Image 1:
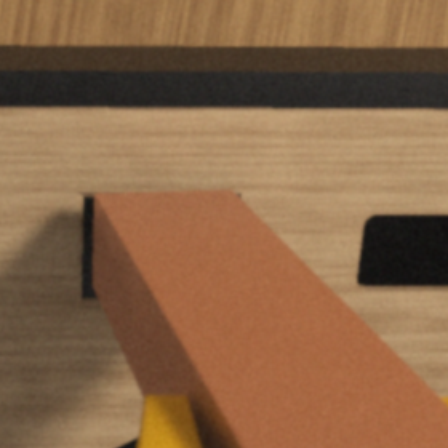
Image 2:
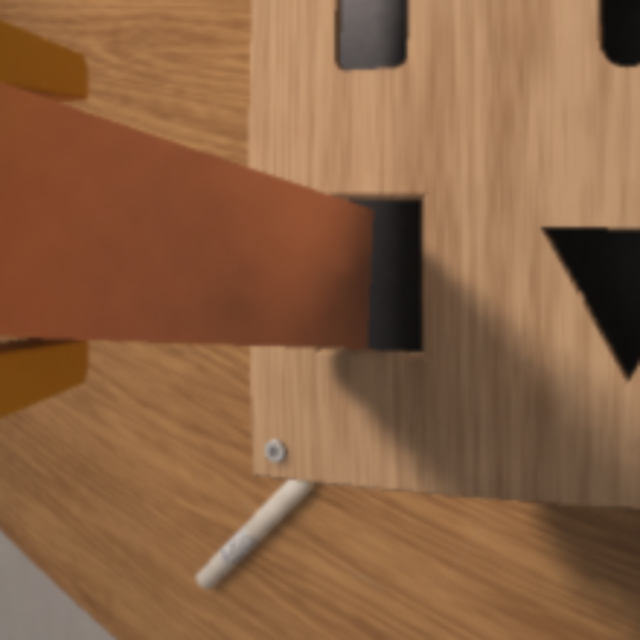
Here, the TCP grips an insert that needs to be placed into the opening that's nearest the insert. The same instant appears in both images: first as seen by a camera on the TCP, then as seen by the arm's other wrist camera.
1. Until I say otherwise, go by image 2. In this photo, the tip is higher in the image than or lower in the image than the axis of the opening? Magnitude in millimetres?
higher, 0.5 mm
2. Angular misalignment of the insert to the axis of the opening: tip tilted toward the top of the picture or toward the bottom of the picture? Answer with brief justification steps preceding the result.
Tip at (326, 277)
50 mm back along its center line: (161, 249)
If it were straight, that would be at (155, 297)
The difference has a component of 46.6 px toward the top of the picture
At about 7.87 px/mm, that's 46.6 / 7.87 = 5.9 mm
Its tail end leans asin(5.9 / 50) = 7° that way, so its tip points toward the bottom of the picture
Answer: down
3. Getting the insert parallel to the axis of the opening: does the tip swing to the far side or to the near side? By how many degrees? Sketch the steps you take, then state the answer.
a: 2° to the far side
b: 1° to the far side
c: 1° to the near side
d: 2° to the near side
Tip at (326, 277)
50 mm back along its center line: (161, 249)
If it were straight, that would be at (155, 297)
The difference has a component of 9.5 px to the near side
At about 6.29 px/mm, that's 9.5 / 6.29 = 1.5 mm
Its tail end leans asin(1.5 / 50) = 2° that way, so its tip points to the far side
Answer: d
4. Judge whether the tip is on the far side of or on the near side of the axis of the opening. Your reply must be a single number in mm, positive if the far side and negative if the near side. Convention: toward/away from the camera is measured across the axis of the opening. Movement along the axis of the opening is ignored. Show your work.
Image 2: tip at (326, 277), opening at (369, 275)
Image 1: tip at (161, 238), opening at (156, 251)
Let g be the gap along the axis, d the offset away from image 2's camera, and s the offset downward in image 2
s ≈ -0.5 mm
In image 2 it looks 7.2 mm out along the axis: 0.41 g + 0.91 d = 7.2
In image 1 it looks -2.0 mm out along the axis: 0.31 g - 0.94 d - 0.17 s = -2.0
Solving: g = 7.3 mm, d = 4.6 mm
Answer: 4.6
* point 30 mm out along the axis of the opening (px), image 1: (173, 310)
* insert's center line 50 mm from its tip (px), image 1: (240, 353)
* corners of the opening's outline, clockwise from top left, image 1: (83, 197), (235, 198), (227, 303), (81, 303)
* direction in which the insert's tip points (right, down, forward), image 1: [-0.12, -0.44, 0.89]
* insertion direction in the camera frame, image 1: [0.00, -0.43, 0.90]
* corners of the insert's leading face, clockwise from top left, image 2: (288, 209), (373, 209), (367, 348), (281, 344)
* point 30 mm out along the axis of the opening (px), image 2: (287, 285)
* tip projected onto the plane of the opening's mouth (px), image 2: (345, 275)
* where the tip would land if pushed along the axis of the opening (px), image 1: (157, 226)
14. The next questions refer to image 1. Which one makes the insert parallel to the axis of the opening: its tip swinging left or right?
right
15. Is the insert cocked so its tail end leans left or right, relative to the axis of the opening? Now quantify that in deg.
right, 6°
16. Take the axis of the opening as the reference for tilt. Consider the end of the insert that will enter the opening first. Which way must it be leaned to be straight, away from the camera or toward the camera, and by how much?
Away from the camera, 3°
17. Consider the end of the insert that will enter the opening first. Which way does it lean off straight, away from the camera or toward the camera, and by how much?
Toward the camera, 3°
